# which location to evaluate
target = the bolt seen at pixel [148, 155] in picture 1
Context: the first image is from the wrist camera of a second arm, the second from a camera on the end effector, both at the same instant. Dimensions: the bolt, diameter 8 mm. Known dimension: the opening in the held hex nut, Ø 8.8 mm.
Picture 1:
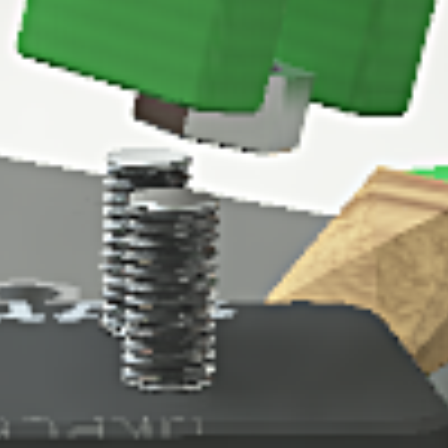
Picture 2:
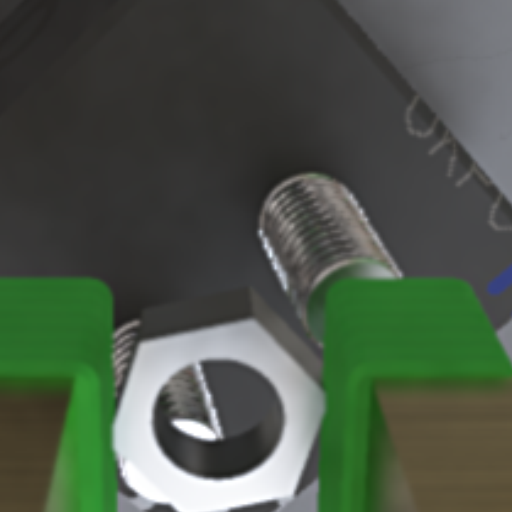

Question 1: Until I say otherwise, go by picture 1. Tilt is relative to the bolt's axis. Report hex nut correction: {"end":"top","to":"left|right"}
{"end":"top","to":"left"}
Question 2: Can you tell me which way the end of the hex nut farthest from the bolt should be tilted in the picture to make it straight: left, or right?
Left
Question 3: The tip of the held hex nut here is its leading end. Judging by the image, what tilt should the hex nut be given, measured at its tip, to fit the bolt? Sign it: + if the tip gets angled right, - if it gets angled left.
11.4°
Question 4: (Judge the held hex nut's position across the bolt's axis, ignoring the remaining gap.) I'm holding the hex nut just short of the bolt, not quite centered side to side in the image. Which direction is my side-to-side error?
Rightward.
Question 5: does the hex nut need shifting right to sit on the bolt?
no
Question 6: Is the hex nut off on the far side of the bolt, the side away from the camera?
No
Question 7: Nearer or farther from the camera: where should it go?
farther
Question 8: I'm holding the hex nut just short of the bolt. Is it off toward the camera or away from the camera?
It's off toward the camera.
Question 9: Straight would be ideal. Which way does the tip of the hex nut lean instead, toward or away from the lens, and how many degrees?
Toward the lens, 2.7°
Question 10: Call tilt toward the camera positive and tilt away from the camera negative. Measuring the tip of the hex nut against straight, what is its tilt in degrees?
+2.7°
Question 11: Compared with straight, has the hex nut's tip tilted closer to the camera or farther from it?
Closer to the camera.
